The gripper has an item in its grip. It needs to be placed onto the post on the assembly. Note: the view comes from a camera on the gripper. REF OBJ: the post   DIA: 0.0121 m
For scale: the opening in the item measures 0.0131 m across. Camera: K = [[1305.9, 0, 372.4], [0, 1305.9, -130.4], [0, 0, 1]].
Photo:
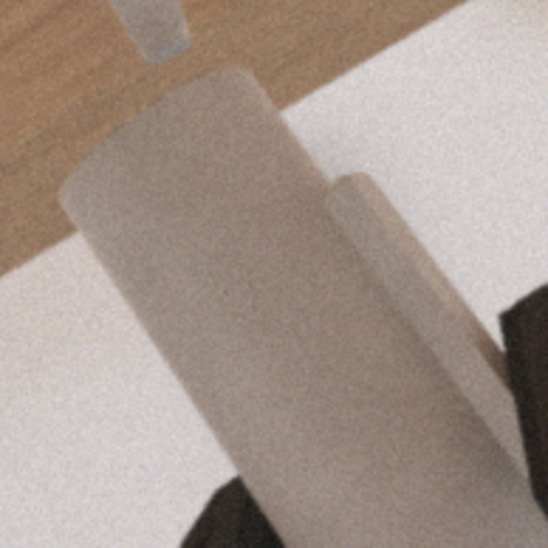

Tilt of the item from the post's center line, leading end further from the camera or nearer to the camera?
Further
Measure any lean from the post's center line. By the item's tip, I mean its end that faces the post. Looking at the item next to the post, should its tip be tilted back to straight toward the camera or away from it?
Its tip should be tilted back toward the camera.
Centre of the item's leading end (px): (155, 134)
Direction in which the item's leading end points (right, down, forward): [-0.61, -0.73, 0.30]
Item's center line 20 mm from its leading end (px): (316, 364)
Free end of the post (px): (168, 52)
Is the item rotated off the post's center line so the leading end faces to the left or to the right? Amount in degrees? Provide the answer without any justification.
Left, 11 degrees
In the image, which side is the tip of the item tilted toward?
Left
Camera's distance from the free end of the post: 9.8 cm
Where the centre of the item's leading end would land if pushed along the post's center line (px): (131, 79)
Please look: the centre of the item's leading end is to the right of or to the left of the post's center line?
Left
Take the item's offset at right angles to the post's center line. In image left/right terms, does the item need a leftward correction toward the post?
No
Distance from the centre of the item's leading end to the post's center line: 4.4 mm
